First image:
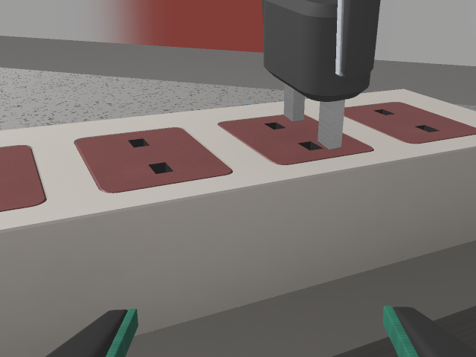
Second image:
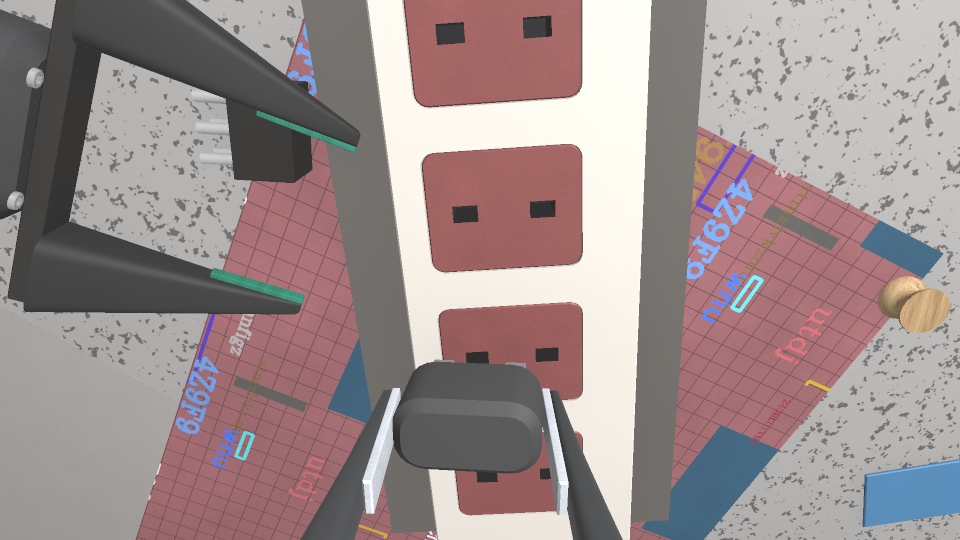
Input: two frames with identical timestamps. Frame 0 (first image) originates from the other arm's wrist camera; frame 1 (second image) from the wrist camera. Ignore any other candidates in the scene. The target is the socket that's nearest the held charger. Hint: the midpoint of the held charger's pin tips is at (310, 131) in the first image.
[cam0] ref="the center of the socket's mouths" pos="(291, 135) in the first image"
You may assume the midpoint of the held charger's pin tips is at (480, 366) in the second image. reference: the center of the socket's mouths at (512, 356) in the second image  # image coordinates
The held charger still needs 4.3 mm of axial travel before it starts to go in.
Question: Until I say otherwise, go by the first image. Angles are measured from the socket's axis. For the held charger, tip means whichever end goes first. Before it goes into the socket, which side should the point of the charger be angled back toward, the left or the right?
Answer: It should be angled back toward the left.
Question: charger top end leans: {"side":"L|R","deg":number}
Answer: {"side":"L","deg":2}
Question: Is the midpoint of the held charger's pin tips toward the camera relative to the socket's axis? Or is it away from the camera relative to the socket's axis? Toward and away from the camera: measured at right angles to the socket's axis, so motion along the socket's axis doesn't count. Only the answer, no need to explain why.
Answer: toward
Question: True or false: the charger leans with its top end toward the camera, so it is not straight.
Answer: True
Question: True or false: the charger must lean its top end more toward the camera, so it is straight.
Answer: False
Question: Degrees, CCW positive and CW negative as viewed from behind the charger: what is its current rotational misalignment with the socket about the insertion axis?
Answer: -4°
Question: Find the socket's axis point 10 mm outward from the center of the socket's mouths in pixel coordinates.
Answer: (293, 105)
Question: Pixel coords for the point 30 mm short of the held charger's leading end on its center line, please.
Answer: (315, 31)
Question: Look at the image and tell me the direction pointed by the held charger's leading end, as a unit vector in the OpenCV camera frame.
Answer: [0.03, 0.87, 0.49]
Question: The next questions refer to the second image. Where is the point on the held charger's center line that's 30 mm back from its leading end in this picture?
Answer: (469, 419)
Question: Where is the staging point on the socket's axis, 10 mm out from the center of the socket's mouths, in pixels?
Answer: (513, 374)
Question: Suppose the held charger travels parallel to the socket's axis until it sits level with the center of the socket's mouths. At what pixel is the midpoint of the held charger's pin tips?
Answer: (480, 359)
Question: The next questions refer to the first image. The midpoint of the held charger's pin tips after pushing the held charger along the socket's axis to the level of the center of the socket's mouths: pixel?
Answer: (309, 144)
